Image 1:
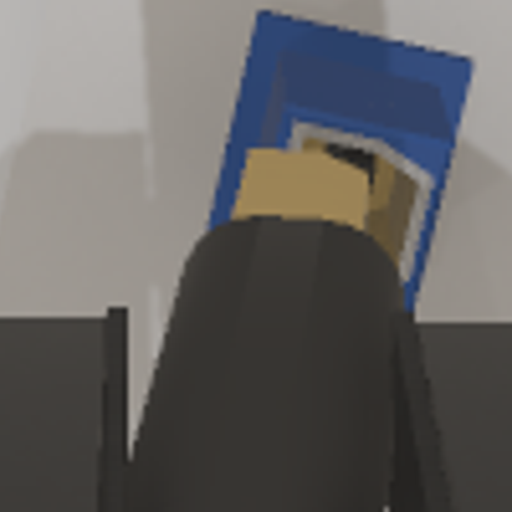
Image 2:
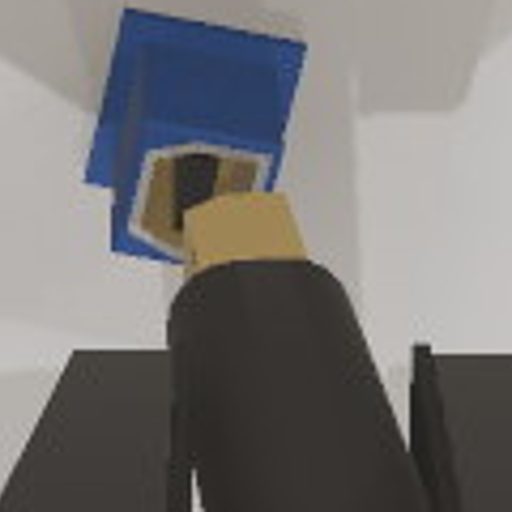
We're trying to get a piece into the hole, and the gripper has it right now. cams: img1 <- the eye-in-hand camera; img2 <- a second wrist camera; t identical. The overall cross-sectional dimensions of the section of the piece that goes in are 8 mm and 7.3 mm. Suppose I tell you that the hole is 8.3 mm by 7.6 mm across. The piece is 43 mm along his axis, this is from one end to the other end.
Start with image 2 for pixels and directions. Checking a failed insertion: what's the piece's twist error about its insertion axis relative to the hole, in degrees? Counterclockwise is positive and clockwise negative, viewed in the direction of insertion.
12°
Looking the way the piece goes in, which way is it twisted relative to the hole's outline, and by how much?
Counterclockwise, 12°
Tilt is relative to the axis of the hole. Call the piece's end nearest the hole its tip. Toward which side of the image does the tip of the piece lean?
Left
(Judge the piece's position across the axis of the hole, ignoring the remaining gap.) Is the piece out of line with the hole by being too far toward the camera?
No
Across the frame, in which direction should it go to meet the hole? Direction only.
left
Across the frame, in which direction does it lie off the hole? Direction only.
right
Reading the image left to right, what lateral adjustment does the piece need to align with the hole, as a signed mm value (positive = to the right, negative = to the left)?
-2.6 mm
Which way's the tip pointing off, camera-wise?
Away from the camera.
